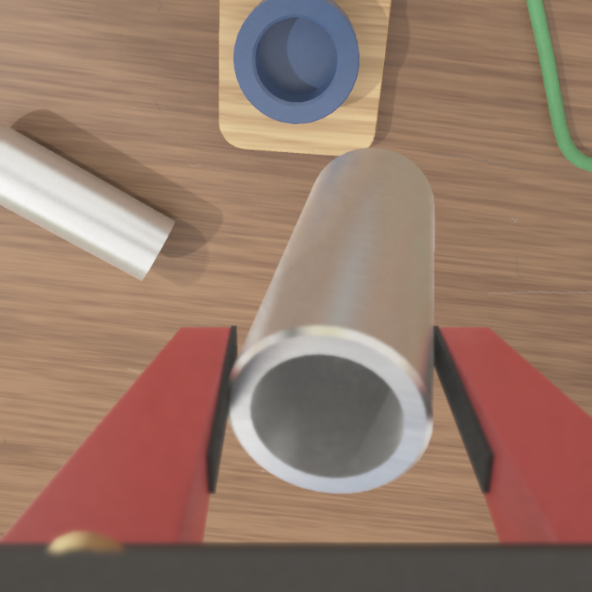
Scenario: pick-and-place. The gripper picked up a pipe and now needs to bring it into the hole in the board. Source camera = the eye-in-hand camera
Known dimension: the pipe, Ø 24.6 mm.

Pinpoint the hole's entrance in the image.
[296, 61]
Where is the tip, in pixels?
[371, 208]
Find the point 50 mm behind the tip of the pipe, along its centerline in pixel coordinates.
[342, 343]
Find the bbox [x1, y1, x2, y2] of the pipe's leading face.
[310, 147, 434, 263]
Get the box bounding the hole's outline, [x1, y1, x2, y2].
[255, 17, 337, 103]
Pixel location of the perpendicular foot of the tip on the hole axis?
[277, 153]
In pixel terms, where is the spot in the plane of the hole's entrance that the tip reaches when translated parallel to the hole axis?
[356, 99]
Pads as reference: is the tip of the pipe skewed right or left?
Right
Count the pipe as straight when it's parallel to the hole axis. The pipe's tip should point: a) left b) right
a
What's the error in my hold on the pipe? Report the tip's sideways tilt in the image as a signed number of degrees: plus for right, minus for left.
8°
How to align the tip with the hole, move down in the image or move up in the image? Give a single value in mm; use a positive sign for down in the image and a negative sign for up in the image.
-11.0
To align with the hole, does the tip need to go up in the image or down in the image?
Up
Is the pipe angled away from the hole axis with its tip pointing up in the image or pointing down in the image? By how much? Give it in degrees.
0 degrees
